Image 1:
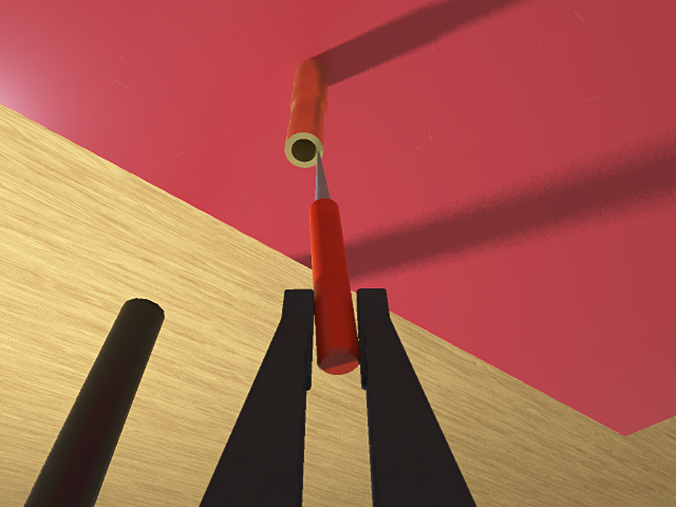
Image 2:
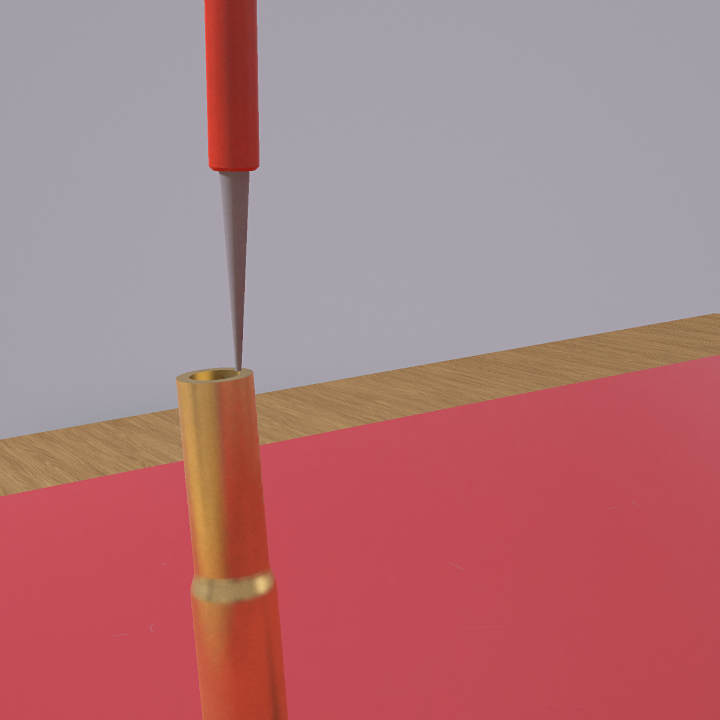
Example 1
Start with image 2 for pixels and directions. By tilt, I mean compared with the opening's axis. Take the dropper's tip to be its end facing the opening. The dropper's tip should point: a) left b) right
b
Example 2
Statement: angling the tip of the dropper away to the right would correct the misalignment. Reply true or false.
true
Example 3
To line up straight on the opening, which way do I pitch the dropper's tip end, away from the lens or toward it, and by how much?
Toward the lens, 2°
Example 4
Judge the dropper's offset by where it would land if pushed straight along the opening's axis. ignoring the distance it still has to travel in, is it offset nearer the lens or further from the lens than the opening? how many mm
nearer the lens, 4.1 mm
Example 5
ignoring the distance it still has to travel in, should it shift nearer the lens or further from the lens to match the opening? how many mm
further from the lens, 4.1 mm
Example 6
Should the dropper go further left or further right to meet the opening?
left
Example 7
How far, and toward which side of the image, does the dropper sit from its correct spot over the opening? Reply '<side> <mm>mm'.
right 6.2mm
